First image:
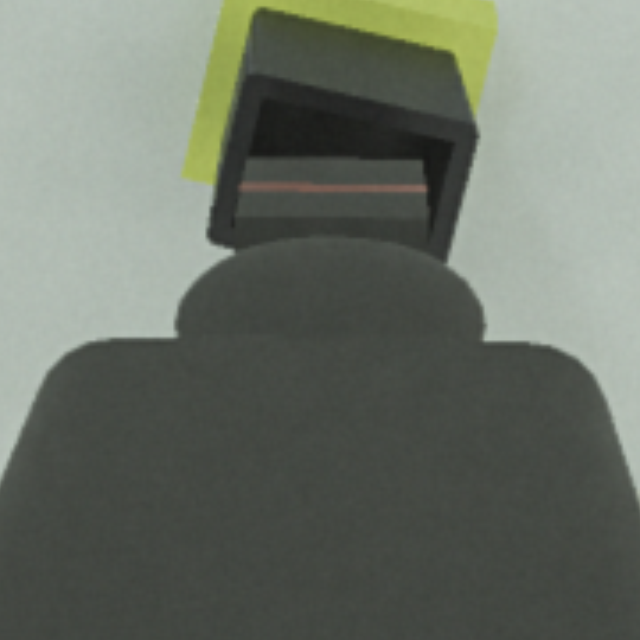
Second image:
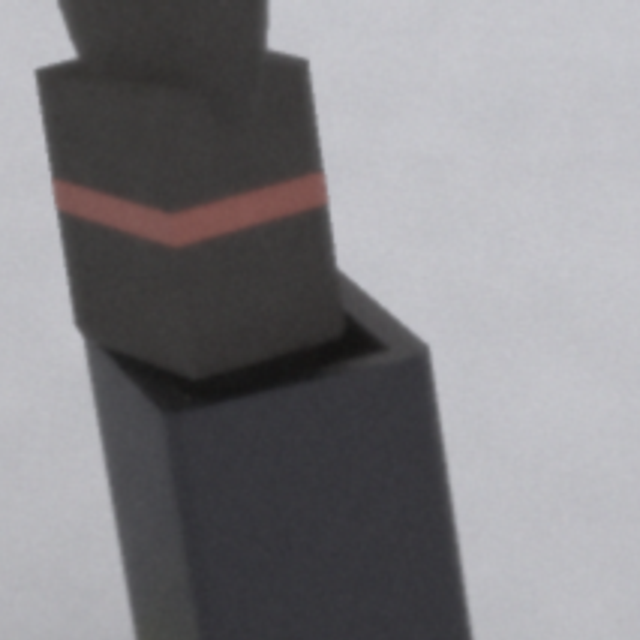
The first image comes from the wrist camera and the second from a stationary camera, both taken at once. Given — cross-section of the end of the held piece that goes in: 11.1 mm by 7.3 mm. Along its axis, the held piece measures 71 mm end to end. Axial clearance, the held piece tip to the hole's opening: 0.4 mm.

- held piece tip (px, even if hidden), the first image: (334, 212)
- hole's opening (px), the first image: (342, 184)
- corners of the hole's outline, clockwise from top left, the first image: (262, 96), (455, 142), (421, 271), (230, 227)
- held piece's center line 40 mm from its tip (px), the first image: (322, 520)
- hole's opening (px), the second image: (250, 337)
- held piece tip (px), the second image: (209, 337)
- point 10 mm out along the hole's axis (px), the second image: (214, 112)
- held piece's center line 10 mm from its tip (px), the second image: (175, 110)
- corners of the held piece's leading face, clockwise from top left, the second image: (83, 337), (222, 297), (340, 337), (196, 379)
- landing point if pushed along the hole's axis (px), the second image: (210, 345)
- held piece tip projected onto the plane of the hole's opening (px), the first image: (334, 210)
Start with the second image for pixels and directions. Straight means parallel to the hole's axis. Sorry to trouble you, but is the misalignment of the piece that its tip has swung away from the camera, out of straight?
No
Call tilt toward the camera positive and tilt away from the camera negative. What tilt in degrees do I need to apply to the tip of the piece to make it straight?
-2°
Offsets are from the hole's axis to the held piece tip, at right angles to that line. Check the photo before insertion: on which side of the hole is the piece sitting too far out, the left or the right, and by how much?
The left, 1.7 mm
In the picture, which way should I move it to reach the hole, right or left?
right
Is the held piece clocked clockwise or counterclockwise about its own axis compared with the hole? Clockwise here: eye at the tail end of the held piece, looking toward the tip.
counterclockwise
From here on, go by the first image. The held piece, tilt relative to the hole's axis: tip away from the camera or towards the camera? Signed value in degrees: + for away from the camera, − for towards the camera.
2
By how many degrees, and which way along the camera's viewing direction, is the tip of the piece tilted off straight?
2° away from the camera
